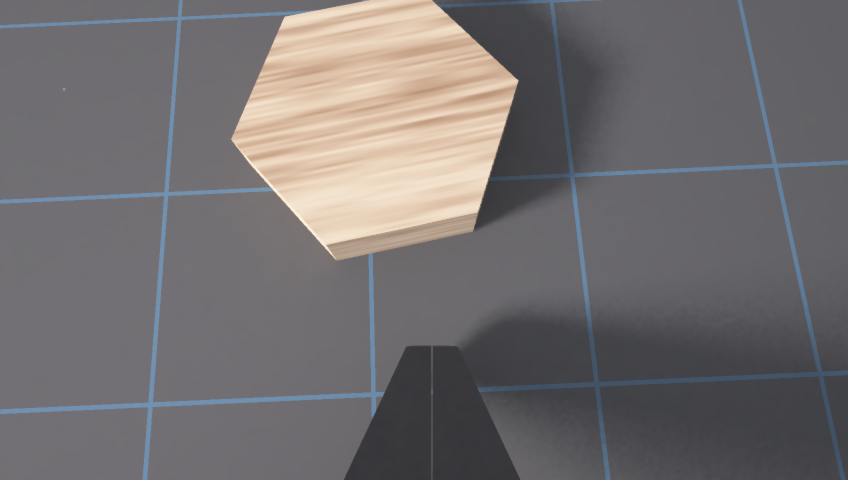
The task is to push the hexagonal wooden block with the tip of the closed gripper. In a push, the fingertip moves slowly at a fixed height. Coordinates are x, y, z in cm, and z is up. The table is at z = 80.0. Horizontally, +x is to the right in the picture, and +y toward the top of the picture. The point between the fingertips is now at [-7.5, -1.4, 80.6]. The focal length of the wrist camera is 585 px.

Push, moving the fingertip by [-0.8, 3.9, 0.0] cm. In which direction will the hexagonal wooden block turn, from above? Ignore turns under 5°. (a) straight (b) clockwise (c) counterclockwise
a
